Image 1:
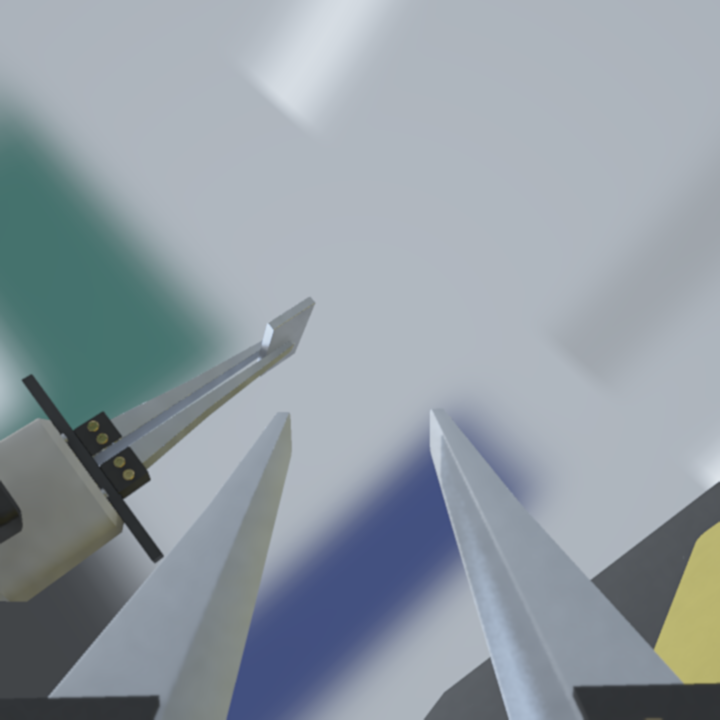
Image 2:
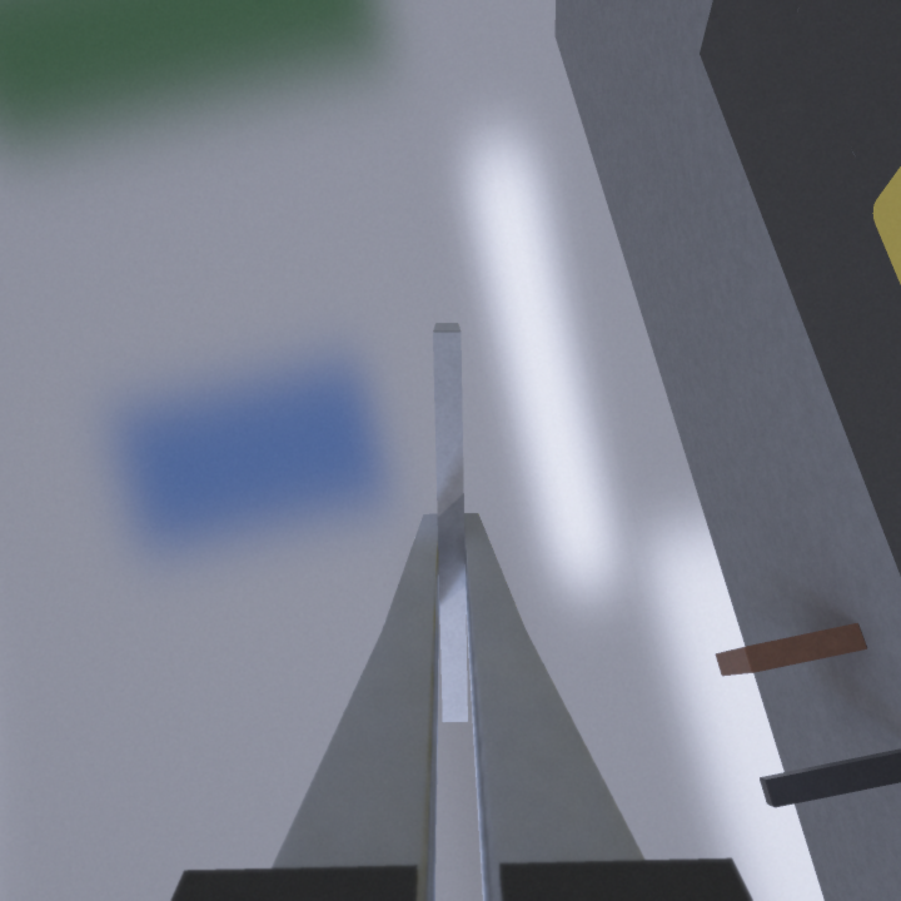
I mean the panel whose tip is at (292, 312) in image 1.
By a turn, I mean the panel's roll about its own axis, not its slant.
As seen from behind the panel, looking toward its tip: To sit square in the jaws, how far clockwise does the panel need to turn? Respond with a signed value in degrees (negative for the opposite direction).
0
